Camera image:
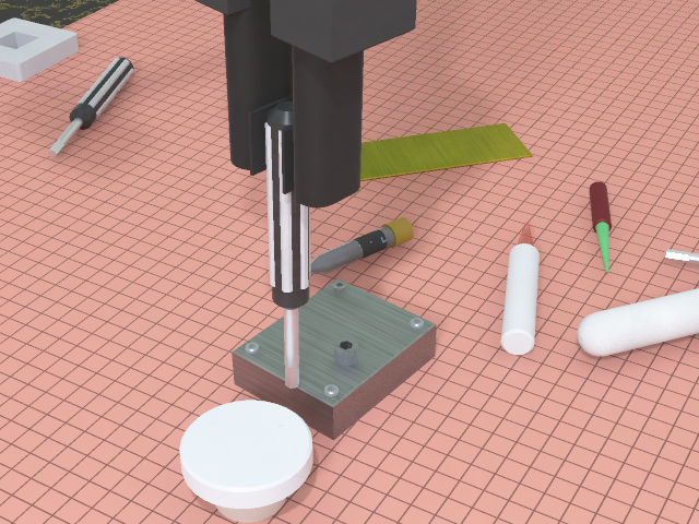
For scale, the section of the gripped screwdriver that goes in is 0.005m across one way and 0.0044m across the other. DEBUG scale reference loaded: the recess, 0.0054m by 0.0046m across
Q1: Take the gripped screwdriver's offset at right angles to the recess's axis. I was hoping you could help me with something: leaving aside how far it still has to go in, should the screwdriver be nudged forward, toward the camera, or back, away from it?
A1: back

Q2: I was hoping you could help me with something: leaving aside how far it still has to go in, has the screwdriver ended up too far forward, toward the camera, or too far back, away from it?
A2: forward

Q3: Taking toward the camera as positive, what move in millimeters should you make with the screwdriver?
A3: -22.1 mm

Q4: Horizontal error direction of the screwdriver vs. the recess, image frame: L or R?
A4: L

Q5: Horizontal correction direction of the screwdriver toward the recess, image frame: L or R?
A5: R

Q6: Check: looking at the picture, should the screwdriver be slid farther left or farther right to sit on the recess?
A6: Farther right
